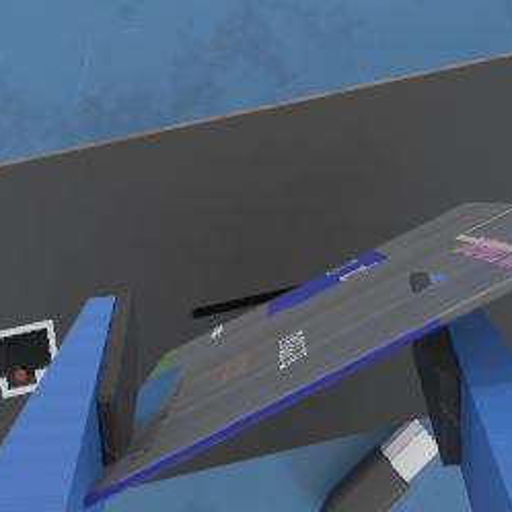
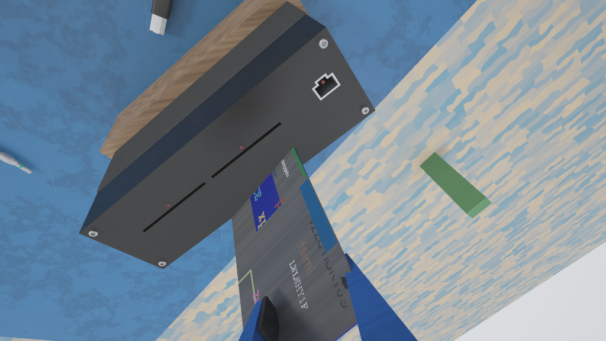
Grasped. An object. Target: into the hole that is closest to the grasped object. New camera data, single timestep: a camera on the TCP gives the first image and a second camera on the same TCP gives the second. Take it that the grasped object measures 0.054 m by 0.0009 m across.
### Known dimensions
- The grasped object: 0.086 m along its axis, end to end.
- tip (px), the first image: x=319, y=279
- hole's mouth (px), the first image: x=332, y=282
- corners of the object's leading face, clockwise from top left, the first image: x=173, y=349, x=458, y=206, x=461, y=211, x=176, y=354
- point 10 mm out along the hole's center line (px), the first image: x=336, y=286
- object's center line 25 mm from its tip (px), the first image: x=327, y=293
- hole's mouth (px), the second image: x=245, y=150
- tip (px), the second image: x=261, y=184
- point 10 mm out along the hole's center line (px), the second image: x=247, y=160
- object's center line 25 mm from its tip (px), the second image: x=269, y=218
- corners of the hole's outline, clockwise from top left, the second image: x=211, y=176, x=279, y=122, x=280, y=124, x=213, y=177
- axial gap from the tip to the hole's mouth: 33 mm
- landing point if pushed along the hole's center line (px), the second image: x=253, y=151
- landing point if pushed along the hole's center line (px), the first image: x=311, y=266
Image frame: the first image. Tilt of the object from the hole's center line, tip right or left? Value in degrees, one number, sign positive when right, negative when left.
0
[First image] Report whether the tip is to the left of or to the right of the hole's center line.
left
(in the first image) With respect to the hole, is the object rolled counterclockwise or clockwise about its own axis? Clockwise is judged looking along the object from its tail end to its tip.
counterclockwise
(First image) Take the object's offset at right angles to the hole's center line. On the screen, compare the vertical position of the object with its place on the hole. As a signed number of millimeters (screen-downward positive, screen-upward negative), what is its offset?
-3 mm
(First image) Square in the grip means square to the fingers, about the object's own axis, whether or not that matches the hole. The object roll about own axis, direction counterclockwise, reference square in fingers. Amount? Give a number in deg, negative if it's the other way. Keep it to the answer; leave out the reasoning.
22
